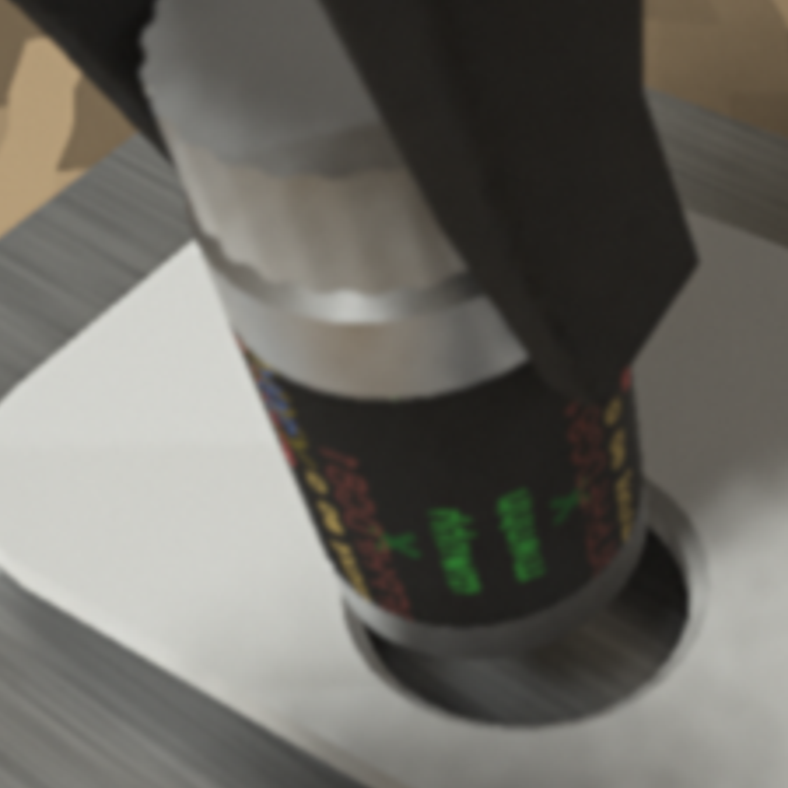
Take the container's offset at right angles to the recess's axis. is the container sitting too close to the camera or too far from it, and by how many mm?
too far from the camera, 4 mm
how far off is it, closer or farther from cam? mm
farther, 4 mm
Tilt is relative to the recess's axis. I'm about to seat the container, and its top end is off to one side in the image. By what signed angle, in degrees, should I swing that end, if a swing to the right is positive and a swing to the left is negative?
5.7°
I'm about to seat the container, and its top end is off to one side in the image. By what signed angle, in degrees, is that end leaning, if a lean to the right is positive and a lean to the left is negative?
-5.7°
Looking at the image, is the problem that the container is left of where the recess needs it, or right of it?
It's left of it.
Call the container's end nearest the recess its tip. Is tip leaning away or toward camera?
away
